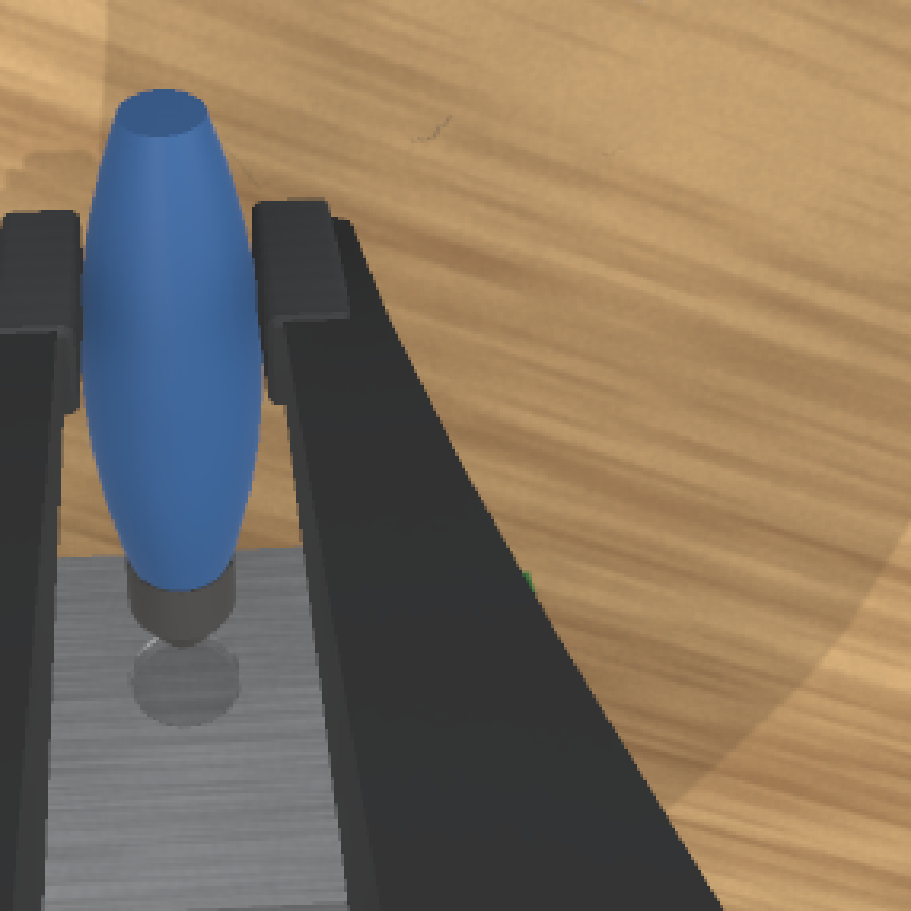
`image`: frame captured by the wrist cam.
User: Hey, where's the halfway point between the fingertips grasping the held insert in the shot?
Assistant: (166, 243)
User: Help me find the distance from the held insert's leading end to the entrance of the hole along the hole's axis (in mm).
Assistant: 6.2
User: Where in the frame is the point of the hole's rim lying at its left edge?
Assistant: (131, 679)
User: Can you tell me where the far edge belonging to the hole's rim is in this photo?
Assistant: (183, 631)
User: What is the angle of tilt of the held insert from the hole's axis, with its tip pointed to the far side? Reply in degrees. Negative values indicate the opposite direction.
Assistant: -0.3
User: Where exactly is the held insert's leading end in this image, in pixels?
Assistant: (183, 623)
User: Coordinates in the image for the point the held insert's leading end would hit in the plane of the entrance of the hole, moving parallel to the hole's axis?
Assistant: (185, 676)
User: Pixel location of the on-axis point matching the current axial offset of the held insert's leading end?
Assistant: (183, 624)
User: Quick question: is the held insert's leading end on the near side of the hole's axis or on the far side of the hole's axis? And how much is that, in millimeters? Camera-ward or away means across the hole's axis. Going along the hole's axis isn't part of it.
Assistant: 0.1 mm to the far side
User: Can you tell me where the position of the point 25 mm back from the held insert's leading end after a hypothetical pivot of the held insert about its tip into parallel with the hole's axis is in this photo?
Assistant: (173, 390)
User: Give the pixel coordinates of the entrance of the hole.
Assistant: (185, 677)
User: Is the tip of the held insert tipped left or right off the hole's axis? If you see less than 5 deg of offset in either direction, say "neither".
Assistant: neither
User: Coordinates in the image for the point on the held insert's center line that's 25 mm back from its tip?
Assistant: (173, 389)
